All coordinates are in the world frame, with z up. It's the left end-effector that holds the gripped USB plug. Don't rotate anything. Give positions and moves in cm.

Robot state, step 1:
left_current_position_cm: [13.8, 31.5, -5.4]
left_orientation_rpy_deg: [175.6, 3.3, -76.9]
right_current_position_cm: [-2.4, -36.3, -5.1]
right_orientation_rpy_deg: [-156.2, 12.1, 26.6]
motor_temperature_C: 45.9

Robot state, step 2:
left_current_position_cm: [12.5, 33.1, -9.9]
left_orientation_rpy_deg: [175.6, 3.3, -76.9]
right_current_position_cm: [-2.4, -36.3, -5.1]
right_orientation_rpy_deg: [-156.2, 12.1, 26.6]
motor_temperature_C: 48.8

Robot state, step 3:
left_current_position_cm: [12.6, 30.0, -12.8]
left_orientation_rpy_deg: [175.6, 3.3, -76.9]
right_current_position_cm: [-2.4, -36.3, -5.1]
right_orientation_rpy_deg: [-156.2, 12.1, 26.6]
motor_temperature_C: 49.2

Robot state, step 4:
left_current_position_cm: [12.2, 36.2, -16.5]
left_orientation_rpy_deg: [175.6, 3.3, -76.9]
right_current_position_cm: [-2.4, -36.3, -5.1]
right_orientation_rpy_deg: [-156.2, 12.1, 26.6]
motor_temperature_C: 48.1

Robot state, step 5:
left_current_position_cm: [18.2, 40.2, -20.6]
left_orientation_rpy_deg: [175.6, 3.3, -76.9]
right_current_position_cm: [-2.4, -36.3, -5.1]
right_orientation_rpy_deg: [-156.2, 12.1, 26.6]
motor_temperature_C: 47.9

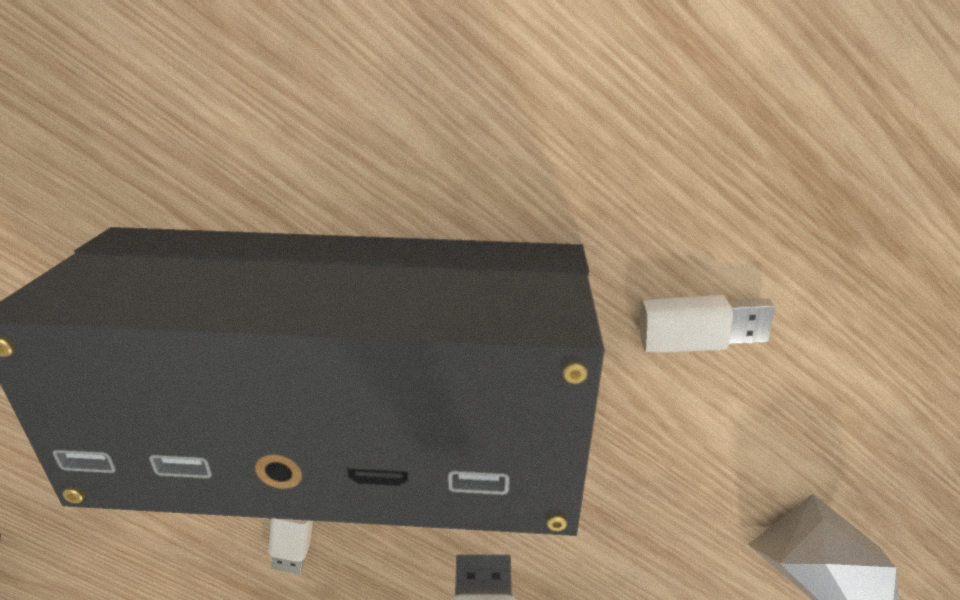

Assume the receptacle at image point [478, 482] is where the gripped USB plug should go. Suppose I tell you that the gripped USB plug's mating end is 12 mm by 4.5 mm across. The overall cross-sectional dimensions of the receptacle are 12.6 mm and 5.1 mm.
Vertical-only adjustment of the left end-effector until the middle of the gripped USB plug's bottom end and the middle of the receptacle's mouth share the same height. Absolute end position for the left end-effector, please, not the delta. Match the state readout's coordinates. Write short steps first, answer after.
Now at [18.2, 40.2, -20.6]
Move by [0.0, 0.0, -1.5]
x: 18.2 + 0.0 = 18.2
y: 40.2 + 0.0 = 40.2
z: -20.6 - 1.5 = -22.1
So: [18.2, 40.2, -22.1]
